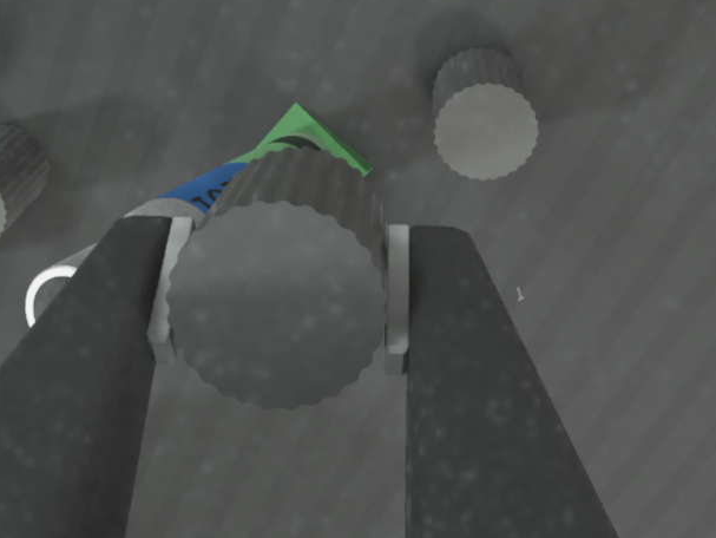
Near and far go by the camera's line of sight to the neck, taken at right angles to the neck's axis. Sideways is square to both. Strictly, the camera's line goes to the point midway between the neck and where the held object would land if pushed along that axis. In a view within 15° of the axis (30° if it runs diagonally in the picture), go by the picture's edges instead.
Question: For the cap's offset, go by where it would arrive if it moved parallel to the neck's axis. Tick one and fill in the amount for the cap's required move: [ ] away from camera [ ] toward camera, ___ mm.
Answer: Away from camera, 34.1 mm
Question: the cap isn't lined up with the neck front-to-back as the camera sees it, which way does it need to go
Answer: back, away from the camera
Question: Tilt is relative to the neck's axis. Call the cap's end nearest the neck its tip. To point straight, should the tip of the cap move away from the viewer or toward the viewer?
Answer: toward
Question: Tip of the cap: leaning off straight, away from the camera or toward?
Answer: Away
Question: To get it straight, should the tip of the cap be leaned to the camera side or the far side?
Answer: Lean it 11.2° to the camera side.
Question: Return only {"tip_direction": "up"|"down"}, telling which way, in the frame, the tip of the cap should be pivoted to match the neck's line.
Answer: {"tip_direction": "down"}
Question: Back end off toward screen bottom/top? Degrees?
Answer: Toward screen bottom, 8.1°
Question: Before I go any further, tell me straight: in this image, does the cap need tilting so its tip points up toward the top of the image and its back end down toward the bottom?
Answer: No
